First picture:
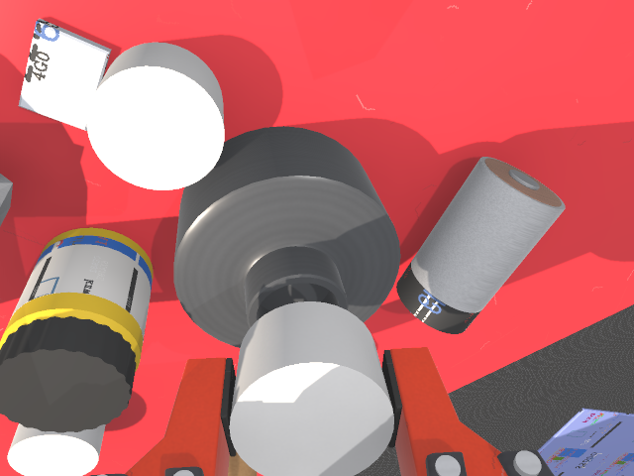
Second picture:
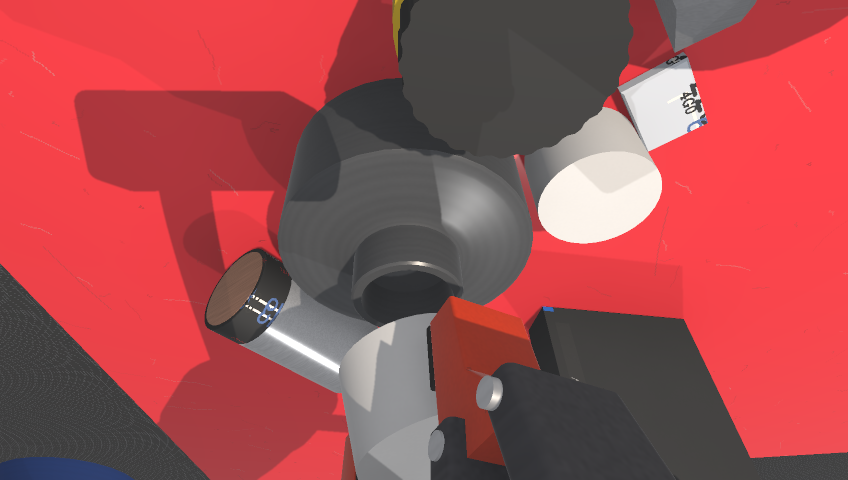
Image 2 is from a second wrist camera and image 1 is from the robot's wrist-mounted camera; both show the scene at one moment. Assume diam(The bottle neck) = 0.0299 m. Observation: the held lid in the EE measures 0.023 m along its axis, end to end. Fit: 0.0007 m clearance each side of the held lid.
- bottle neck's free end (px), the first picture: [298, 314]
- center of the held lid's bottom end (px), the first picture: [307, 359]
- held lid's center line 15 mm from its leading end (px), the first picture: [310, 400]
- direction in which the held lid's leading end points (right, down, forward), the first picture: [-0.04, -0.42, 0.91]
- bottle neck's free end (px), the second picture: [407, 300]
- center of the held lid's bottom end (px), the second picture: [412, 359]
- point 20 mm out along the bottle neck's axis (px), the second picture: [409, 368]
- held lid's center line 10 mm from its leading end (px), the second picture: [423, 396]
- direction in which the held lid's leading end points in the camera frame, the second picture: [-0.27, -0.69, 0.67]
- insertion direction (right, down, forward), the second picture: [-0.04, -0.72, 0.70]
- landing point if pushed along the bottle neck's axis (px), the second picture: [411, 301]
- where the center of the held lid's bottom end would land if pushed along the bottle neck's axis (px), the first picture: [298, 312]
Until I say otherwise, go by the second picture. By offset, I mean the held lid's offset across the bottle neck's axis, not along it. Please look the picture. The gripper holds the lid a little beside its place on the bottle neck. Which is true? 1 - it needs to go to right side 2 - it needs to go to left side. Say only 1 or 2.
2
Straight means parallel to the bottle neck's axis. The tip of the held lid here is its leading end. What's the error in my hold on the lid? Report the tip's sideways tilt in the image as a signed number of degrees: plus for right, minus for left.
-13°
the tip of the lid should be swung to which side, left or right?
right
